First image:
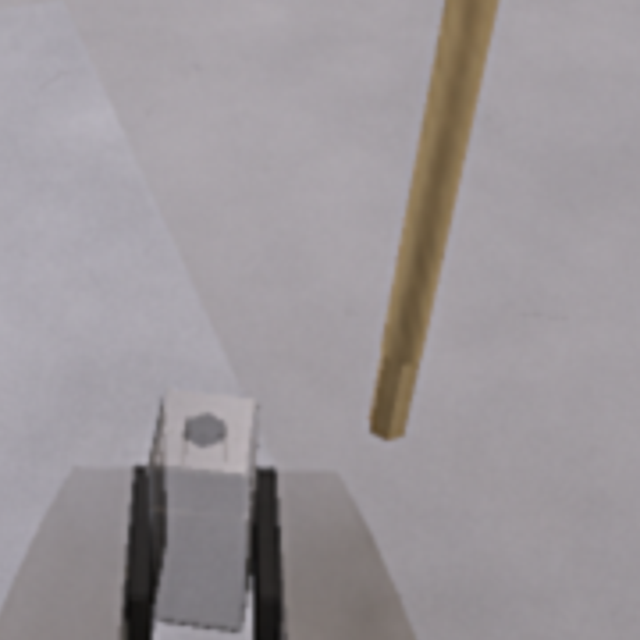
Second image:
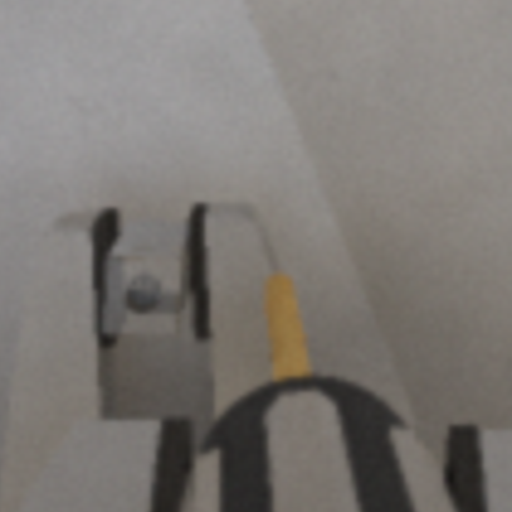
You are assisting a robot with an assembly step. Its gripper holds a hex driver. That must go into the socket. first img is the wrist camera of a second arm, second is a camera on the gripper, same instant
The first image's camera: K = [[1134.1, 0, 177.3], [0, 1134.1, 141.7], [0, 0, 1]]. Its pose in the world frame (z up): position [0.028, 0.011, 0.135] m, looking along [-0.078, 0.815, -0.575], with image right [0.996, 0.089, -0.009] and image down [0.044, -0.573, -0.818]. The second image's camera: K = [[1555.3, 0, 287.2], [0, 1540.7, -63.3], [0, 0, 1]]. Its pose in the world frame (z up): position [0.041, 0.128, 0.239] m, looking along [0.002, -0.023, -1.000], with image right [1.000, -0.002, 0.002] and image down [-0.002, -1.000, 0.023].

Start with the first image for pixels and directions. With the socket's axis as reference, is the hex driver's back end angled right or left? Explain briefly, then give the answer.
Tip at (386, 427)
30 mm back along its center line: (439, 160)
If it were straight, that would be at (423, 158)
The difference has a component of 16.3 px right
At about 13.42 px/mm, that's 16.3 / 13.42 = 1.2 mm
Its back end leans asin(1.2 / 30) = 2° that way, so its tip points left
Final answer: right
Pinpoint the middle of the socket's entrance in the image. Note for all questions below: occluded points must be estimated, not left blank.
(205, 430)
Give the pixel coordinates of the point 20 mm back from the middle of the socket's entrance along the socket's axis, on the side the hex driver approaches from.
(206, 262)
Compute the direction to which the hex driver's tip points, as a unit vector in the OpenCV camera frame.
[-0.03, 0.82, 0.57]
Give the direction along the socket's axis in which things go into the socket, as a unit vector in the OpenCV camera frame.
[0.01, 0.83, 0.56]
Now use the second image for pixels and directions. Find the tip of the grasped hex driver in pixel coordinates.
(279, 286)
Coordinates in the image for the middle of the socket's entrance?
(141, 297)
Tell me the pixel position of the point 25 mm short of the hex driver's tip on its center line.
(287, 344)
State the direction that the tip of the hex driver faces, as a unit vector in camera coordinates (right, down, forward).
[-0.04, -0.02, 1.00]
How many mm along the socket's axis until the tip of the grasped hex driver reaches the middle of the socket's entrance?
0.2 mm
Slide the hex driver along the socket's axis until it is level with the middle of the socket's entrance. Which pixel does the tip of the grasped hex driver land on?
(279, 285)
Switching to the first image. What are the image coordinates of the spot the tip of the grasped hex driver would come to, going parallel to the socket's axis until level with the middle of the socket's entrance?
(385, 429)
